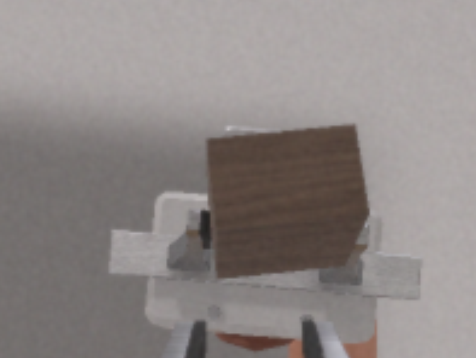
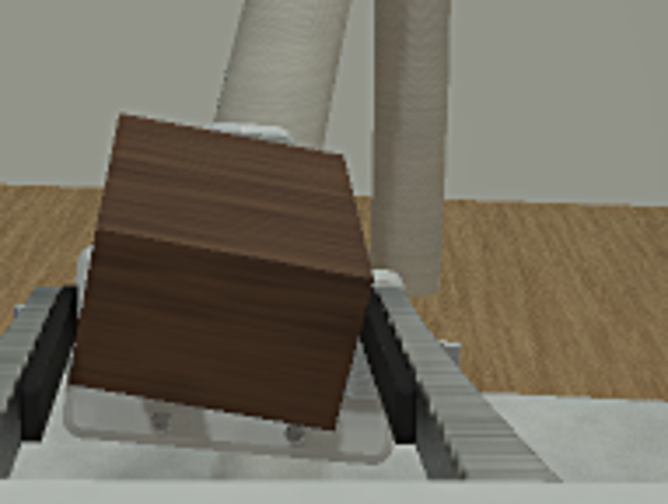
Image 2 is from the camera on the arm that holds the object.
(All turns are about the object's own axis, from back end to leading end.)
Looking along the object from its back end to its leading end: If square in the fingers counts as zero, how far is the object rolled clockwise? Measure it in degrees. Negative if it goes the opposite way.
11.3
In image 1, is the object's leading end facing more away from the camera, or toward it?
toward
